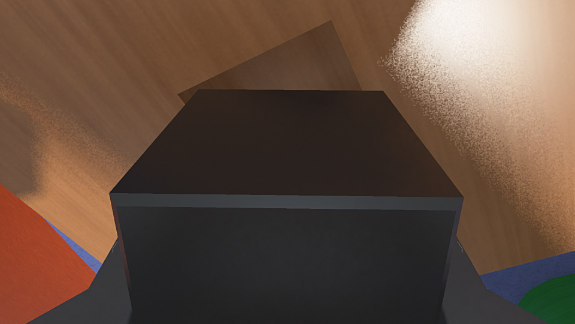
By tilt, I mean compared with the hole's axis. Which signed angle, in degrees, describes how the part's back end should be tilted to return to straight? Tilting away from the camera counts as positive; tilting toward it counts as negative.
+15°
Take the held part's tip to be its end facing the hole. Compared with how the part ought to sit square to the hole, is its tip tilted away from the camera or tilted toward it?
Away from the camera
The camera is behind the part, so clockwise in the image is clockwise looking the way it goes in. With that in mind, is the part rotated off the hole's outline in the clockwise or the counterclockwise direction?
It's rotated off in the clockwise direction.
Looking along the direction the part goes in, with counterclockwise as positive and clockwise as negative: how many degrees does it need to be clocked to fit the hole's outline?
27°
